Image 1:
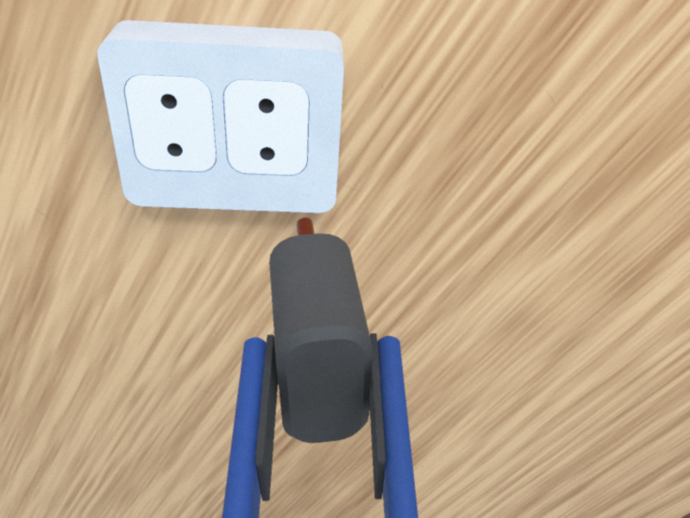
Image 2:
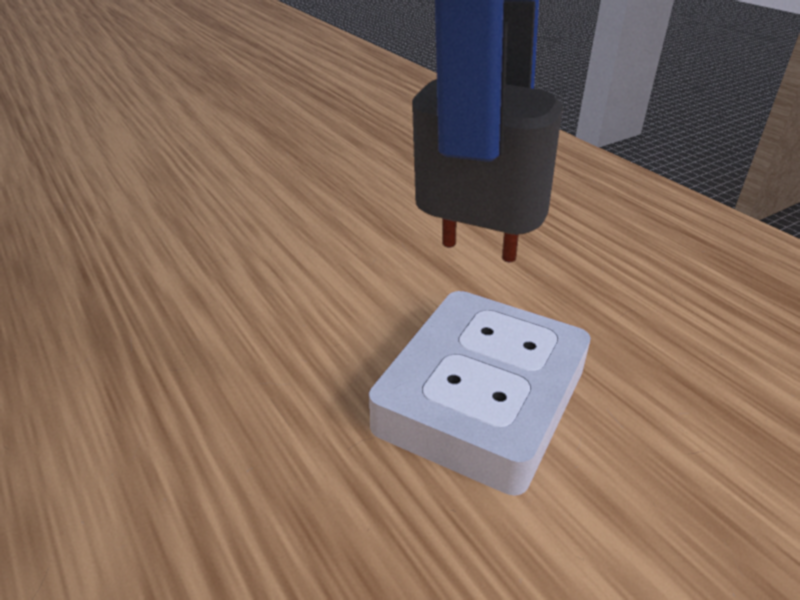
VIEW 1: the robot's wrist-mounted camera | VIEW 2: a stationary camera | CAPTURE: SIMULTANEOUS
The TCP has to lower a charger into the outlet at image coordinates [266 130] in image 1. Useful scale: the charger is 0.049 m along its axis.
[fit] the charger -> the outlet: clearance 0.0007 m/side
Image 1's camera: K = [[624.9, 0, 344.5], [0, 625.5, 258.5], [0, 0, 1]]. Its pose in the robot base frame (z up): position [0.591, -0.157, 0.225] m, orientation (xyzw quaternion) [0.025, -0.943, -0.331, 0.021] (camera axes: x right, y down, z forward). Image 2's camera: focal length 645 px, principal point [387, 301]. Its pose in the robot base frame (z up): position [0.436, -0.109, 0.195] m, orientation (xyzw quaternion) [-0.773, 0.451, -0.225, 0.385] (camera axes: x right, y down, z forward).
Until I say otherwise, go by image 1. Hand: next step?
Tilt the charger's back end 7° to the left, pivoting on its tip. Twist it 3° clockwise, as seen from its back end. Move the charger 15.7 mm to the left and 2.3 mm further from the camera. Then guide it straight in.
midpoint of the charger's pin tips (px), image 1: [305, 251]
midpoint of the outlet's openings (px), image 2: [476, 387]
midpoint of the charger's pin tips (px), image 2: [478, 251]
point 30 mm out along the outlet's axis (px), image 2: [483, 327]
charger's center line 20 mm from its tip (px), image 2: [481, 195]
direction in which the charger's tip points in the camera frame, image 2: [0.06, 0.73, 0.68]
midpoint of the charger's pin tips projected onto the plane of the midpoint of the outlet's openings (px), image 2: [461, 415]
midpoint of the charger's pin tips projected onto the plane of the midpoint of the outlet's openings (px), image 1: [310, 129]

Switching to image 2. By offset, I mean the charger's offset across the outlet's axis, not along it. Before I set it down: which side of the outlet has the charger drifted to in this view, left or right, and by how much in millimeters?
Left, 4.3 millimeters

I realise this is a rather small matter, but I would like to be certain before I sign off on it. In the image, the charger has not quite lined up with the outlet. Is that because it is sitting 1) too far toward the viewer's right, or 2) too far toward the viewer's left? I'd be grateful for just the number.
2
